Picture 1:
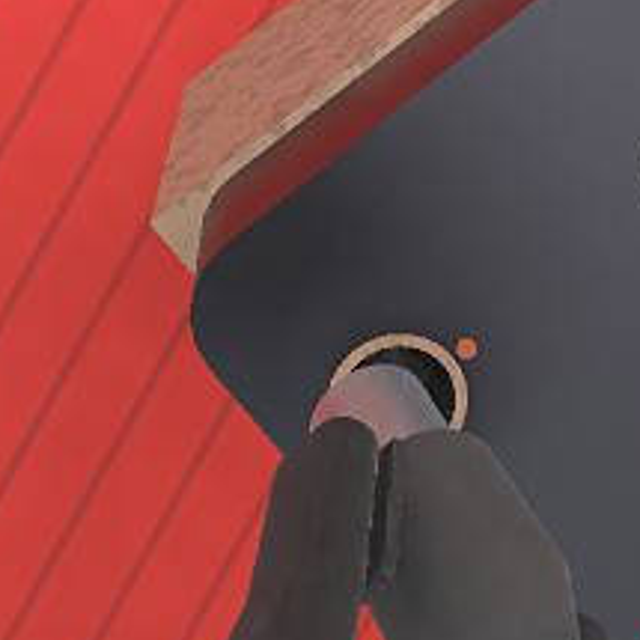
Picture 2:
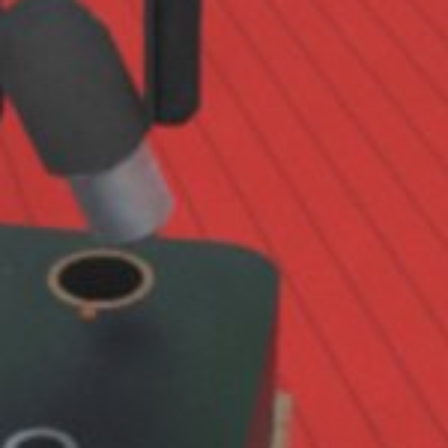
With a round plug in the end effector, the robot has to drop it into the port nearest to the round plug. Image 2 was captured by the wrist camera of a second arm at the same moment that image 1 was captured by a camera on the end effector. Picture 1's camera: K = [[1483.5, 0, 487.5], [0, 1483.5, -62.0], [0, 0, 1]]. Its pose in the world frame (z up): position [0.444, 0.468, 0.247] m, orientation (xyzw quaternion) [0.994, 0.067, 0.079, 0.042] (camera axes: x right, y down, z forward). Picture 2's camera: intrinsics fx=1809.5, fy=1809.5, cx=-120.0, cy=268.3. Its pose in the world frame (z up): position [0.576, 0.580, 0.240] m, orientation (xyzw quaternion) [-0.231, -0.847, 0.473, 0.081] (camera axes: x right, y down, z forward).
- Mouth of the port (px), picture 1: (397, 402)
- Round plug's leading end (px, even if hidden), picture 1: (361, 407)
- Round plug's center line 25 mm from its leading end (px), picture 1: (472, 596)
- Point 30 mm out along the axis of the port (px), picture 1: (432, 557)
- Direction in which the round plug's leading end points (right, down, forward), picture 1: [-0.42, -0.32, 0.85]
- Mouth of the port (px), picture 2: (100, 278)
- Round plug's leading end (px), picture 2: (137, 227)
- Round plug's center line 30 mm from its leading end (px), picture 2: (45, 37)
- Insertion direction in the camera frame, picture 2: [0.08, 0.84, 0.54]
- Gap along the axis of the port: 8 mm
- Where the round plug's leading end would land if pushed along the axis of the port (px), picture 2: (138, 276)
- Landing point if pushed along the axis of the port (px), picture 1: (356, 375)

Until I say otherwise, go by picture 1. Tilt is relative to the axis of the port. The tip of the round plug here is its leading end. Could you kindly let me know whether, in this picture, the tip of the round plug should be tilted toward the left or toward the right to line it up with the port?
The tip should be tilted toward the right.

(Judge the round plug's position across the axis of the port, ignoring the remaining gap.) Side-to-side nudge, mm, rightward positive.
3 mm

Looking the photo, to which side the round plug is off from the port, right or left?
Left

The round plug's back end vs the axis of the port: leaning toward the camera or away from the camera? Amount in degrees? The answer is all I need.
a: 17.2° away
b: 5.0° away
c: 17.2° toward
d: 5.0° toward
a

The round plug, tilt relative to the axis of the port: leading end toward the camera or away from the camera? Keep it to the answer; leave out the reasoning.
Toward

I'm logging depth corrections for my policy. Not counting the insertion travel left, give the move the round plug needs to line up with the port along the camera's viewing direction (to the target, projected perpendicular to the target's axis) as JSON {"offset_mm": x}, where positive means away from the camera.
{"offset_mm": 4}
